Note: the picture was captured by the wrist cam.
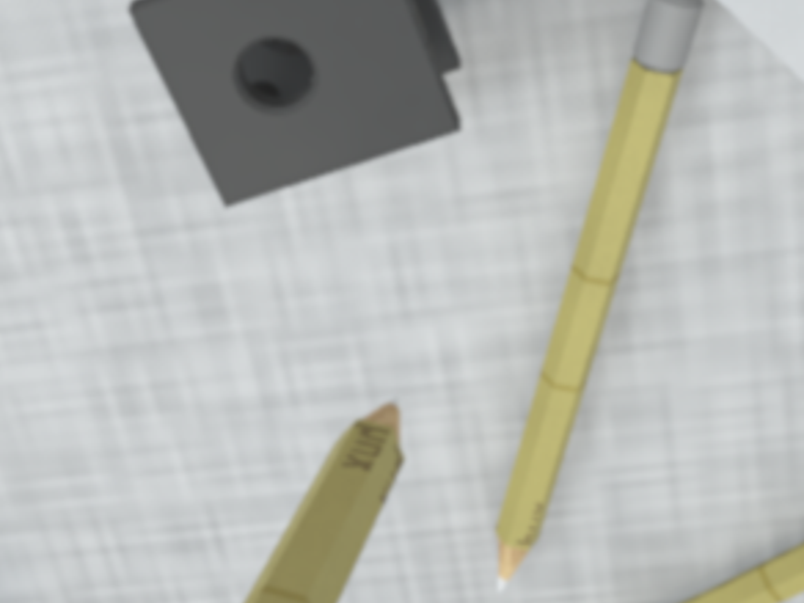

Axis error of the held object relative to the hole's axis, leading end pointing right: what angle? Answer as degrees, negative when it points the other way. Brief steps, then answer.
Leading end at (396, 400)
30 mm back along its center line: (325, 535)
If it were straight, that would be at (385, 592)
The difference has a component of 67.5 px left
At about 10.81 px/mm, that's 67.5 / 10.81 = 6.2 mm
Its tail end leans asin(6.2 / 30) = 12° that way, so its leading end points right
=> 12
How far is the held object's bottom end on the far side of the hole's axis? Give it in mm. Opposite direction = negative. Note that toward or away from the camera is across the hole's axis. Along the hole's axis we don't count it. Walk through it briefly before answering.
Leading end at (396, 400), hole at (275, 76)
Gap along the axis ≈ 33.9 mm
Pushed straight in, it lands at (405, 241)
Its miss has a component of 146.9 px away from the camera
Scale that way ≈ 7.12 px/mm
Offset = 146.9 / 7.12 = 20.6 mm
=> 20.6
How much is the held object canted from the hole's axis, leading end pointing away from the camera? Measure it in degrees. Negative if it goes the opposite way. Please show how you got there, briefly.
Leading end at (396, 400)
30 mm back along its center line: (325, 535)
If it were straight, that would be at (385, 592)
The difference has a component of 40.0 px toward the camera
At about 8.16 px/mm, that's 40.0 / 8.16 = 4.9 mm
Its tail end leans asin(4.9 / 30) = 9° that way, so its leading end points away from the camera
=> 9
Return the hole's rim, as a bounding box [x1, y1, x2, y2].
[238, 41, 313, 110]
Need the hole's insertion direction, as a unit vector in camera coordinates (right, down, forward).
[0.08, -0.51, 0.86]
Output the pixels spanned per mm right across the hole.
8.3
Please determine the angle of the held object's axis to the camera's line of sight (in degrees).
28°
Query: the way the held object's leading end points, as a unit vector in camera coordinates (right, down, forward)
[0.27, -0.32, 0.91]
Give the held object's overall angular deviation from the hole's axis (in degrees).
15°
